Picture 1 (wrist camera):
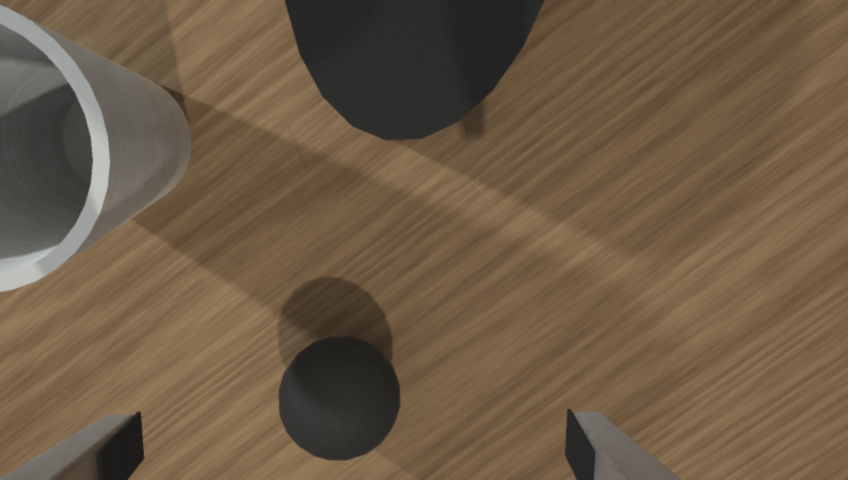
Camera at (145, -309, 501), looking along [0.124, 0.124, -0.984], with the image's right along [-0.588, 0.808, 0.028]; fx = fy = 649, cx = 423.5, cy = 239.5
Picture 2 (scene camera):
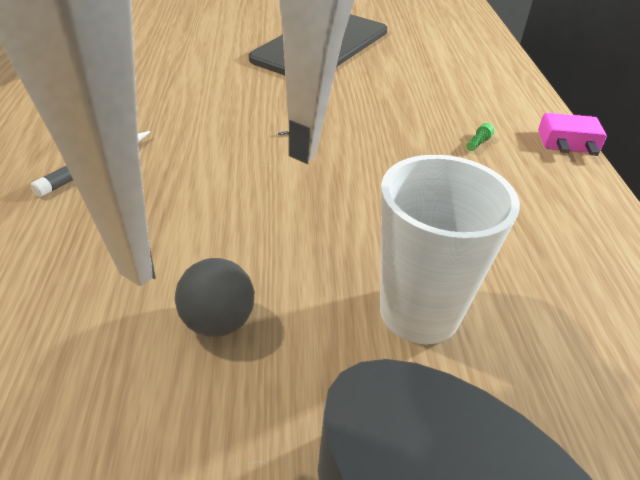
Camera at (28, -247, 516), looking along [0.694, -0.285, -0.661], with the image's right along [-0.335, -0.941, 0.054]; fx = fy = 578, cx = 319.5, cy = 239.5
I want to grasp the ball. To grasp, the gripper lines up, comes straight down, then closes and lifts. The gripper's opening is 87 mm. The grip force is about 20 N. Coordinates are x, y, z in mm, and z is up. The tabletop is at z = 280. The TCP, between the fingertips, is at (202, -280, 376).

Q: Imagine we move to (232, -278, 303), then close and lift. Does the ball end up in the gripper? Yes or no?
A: Yes

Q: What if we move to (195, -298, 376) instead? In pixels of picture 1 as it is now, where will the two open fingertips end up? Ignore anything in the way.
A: (84, 362) and (517, 361)

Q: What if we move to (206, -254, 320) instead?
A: (288, 406) and (581, 404)
